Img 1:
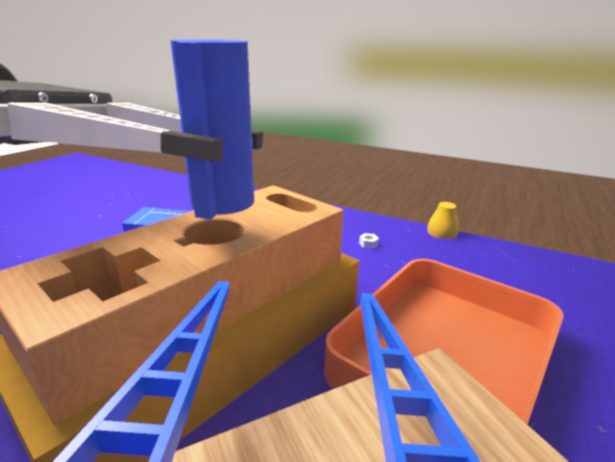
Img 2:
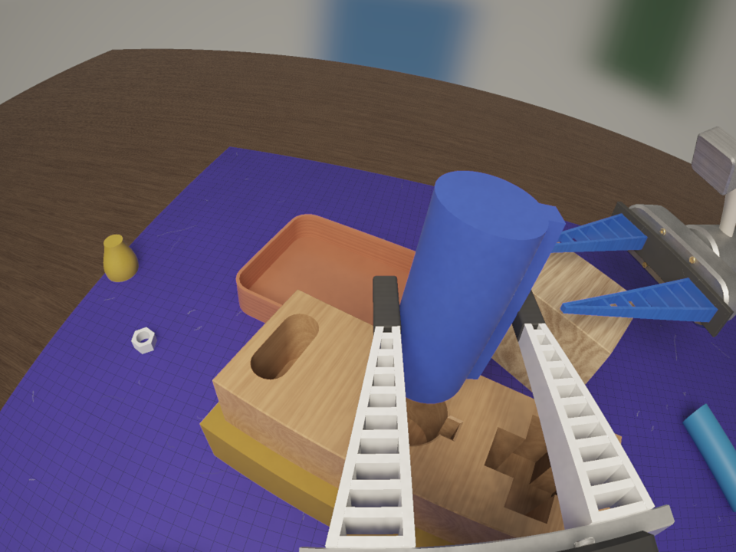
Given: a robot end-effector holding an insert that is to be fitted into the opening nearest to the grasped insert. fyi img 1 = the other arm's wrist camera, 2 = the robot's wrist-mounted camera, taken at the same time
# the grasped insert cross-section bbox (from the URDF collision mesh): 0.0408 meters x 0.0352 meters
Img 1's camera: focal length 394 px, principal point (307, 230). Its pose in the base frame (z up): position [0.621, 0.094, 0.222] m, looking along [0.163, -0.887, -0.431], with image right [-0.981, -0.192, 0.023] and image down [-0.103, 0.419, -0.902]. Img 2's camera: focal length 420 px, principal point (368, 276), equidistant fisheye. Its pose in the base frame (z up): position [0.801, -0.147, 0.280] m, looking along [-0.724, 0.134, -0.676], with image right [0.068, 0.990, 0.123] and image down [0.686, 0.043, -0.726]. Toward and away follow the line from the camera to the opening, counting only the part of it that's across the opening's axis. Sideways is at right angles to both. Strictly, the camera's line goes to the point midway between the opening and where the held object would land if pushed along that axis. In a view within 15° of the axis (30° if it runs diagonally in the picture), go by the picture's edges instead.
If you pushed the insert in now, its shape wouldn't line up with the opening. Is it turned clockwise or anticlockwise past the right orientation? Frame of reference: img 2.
It's turned anticlockwise past it.
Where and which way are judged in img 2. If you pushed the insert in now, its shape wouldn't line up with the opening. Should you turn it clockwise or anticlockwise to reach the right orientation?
Turn it clockwise.
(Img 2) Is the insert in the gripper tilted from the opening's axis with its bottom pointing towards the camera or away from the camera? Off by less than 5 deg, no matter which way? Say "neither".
neither
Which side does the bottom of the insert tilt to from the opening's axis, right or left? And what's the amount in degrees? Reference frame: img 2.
left, 2 deg
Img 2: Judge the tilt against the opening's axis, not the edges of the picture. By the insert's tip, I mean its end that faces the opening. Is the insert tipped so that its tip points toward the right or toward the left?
Its tip points toward the left.
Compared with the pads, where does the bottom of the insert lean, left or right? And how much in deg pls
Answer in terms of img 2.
left, 9 deg
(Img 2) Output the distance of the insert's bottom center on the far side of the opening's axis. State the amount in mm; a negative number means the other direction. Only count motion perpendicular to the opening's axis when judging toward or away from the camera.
9
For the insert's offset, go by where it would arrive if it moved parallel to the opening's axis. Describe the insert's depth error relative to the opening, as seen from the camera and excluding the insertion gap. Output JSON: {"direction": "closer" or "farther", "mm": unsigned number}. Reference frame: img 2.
{"direction": "farther", "mm": 9}
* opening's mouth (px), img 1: (214, 230)
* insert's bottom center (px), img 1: (223, 201)
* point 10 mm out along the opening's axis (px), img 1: (213, 214)
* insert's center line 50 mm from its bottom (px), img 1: (215, 109)
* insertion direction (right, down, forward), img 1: [-0.02, 0.90, 0.43]
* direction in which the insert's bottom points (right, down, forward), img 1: [-0.02, 0.89, 0.46]
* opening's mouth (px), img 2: (409, 408)
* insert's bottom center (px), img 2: (424, 367)
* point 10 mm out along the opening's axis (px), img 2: (414, 396)
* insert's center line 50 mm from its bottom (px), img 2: (461, 280)
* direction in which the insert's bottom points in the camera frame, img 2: [-0.16, 0.73, 0.67]
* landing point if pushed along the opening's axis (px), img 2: (414, 392)
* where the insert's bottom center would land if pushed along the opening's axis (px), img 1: (225, 234)
